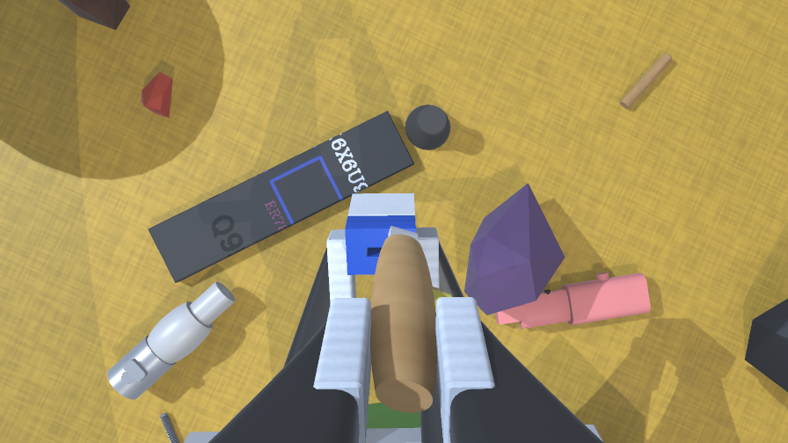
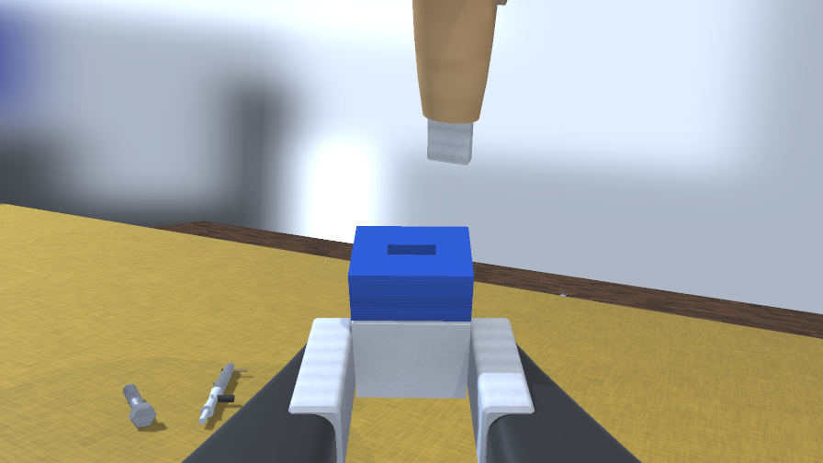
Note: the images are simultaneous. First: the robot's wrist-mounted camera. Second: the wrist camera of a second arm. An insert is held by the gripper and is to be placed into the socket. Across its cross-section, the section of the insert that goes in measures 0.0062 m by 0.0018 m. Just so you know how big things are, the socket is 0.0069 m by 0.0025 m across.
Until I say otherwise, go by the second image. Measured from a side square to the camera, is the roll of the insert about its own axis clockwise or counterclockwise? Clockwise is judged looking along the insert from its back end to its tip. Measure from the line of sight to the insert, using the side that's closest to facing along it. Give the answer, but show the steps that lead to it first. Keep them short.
Across its tip, its midline runs from (429, 157) to (469, 163)
Square to the camera, that would run from (428, 159) to (470, 160)
So it's rolled about 16° clockwise
Answer: clockwise

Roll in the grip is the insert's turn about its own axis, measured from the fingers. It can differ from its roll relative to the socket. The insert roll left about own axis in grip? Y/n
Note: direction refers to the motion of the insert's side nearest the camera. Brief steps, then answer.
Across its tip, its midline runs from (429, 157) to (469, 163)
Square in the fingers, that would run from (428, 160) to (470, 160)
So it's rolled about 18° left
Answer: yes

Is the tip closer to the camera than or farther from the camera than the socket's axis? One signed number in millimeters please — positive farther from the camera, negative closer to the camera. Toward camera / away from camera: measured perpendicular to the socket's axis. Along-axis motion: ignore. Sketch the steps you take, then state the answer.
The second image: tip at (449, 160), socket at (411, 249)
The first image: tip at (403, 233), socket at (381, 252)
Let g be the gap along the axis, d the offset away from the second image's camera, and s the offset to the right in the second image
s ≈ 5.2 mm
In the second image it looks 13.1 mm out along the axis: 0.83 g + 0.56 d - 0.02 s = 13.1
In the first image it looks -4.5 mm out along the axis: 0.45 g - 0.89 d - 0.06 s = -4.5
Solving: g = 9.5 mm, d = 9.5 mm
Answer: 9.5

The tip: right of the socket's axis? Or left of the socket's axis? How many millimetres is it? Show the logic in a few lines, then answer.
Tip at (449, 160), socket at (411, 249)
Gap along the axis ≈ 9.5 mm
Pushed straight in, it lands at (447, 215)
Its miss has a component of 35.2 px right
Scale that way ≈ 6.75 px/mm
Offset = 35.2 / 6.75 = 5.2 mm
Answer: right, 5.2 mm

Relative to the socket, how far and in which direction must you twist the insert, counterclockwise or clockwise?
Twist it 18° counterclockwise.

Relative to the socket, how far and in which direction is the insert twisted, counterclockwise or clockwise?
It's twisted 18° clockwise.
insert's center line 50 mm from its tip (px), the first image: (404, 378)
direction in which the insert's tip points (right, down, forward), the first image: [0.01, -0.40, 0.92]
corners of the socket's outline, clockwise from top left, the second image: (387, 244), (435, 244), (436, 254), (386, 254)
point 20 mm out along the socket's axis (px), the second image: (411, 116)
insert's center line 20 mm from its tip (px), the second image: (453, 19)
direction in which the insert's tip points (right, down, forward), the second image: [0.00, 0.85, 0.53]
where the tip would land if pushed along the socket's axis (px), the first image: (402, 216)
